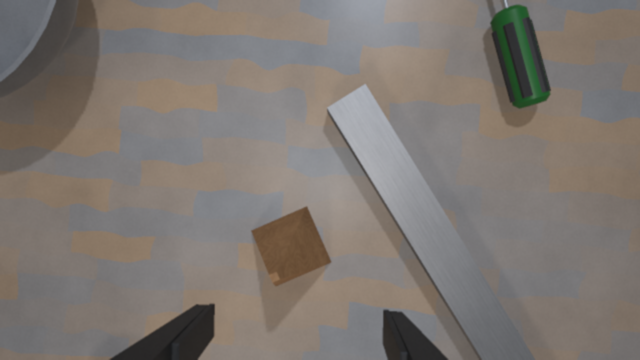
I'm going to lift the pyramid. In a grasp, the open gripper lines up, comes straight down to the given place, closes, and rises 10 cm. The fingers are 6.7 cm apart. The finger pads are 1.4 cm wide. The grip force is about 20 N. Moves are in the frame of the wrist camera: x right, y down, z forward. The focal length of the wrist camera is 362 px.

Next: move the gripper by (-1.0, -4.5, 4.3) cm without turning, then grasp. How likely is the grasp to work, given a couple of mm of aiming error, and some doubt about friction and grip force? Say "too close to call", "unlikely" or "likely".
unlikely

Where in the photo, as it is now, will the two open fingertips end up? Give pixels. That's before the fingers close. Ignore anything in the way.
(219, 200) and (348, 204)

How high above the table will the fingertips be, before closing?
5.0 cm

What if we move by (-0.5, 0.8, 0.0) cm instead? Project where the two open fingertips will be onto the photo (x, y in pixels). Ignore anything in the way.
(201, 340) and (369, 347)

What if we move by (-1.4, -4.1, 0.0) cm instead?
(180, 217) and (347, 222)
